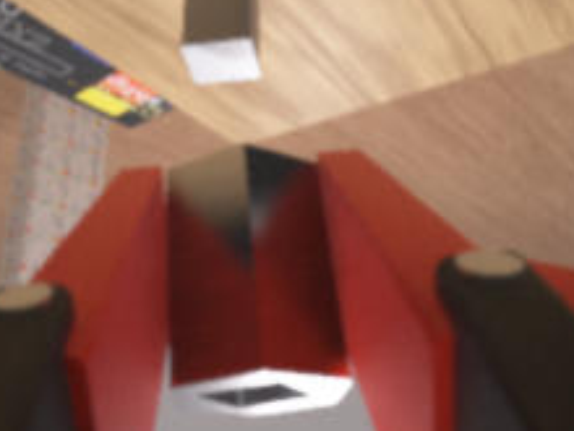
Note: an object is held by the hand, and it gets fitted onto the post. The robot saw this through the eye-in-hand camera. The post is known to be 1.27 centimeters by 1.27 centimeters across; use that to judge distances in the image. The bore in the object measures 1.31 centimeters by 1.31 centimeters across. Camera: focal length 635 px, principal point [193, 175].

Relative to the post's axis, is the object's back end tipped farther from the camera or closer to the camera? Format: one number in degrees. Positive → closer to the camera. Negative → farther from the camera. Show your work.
If it were straight, the object would be seen about 68° from end-on
It's seen about 61° from end-on
Its back end leans 68 - 61 = 7° closer to the camera, so its leading end points farther from the camera
Answer: 7

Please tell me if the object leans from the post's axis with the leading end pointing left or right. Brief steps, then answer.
Leading end at [240, 186]
30 mm back along its center line: [255, 366]
If it were straight, that would be at [240, 370]
The difference has a component of 14.3 px right
At about 6.79 px/mm, that's 14.3 / 6.79 = 2.1 mm
Its back end leans asin(2.1 / 30) = 4° that way, so its leading end points left
Answer: Left

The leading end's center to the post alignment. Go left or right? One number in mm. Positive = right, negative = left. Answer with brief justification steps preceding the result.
Leading end at [240, 186], post at [221, 62]
Gap along the axis ≈ 24.6 mm
Pushed straight on, it lands at [240, 62]
Its miss has a component of 18.7 px right
Scale that way ≈ 5.43 px/mm
Offset = 18.7 / 5.43 = 3.4 mm
Answer: -3.4

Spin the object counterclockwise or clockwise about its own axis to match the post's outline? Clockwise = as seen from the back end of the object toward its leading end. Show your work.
Across its leading end, its midline runs from [176, 207] to [312, 162]
Matched to the post, that would run from [166, 196] to [318, 175]
So it's rolled about 19° counterclockwise
Answer: Clockwise

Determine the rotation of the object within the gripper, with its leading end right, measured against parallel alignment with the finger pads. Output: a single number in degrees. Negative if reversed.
0

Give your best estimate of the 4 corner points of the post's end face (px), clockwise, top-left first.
[180, 46], [251, 38], [260, 77], [195, 83]

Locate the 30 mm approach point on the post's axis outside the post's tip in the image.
[219, 215]

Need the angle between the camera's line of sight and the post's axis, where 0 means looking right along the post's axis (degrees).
57

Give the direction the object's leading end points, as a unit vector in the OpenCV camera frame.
[-0.03, -0.86, 0.51]

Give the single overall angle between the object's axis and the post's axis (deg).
8
